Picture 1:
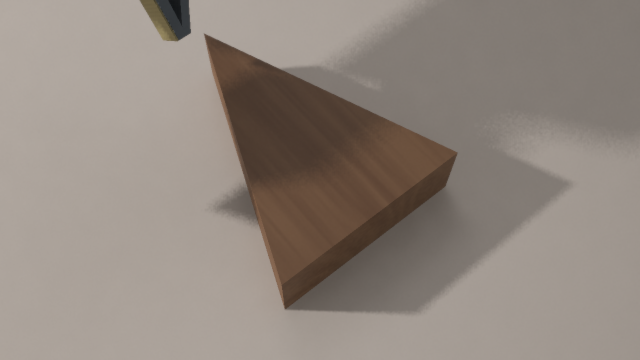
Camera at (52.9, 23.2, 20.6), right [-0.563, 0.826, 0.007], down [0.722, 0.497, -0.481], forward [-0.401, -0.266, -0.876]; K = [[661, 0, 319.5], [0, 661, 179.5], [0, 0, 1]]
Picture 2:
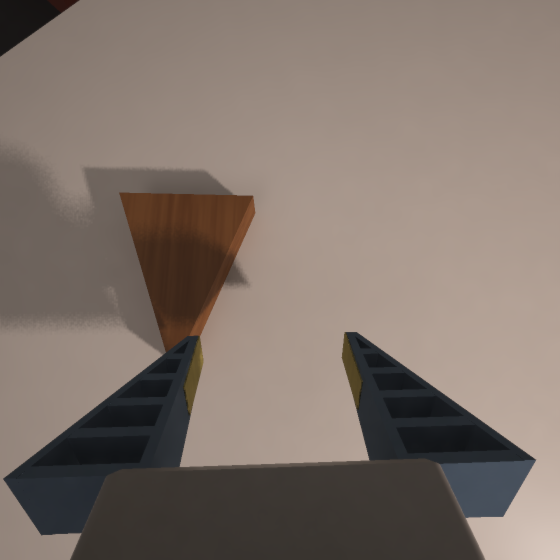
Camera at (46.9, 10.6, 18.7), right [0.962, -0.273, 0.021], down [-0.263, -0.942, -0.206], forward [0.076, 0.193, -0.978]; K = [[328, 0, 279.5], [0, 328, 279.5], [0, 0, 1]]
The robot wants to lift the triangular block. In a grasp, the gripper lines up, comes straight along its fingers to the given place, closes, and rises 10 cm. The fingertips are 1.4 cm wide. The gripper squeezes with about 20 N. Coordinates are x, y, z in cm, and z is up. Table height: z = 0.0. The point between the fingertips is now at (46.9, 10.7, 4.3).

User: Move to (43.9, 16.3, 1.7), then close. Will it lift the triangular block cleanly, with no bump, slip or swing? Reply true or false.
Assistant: true

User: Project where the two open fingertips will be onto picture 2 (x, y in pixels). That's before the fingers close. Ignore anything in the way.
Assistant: (134, 261) and (248, 259)

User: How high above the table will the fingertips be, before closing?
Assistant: 1.7 cm

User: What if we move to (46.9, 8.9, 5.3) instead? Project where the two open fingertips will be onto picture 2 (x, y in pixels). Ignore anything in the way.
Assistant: (206, 394) and (362, 389)

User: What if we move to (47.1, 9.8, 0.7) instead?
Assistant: (224, 365) and (338, 362)

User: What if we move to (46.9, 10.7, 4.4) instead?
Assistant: (199, 349) and (342, 345)

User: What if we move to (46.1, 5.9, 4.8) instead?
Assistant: (205, 478) and (364, 472)
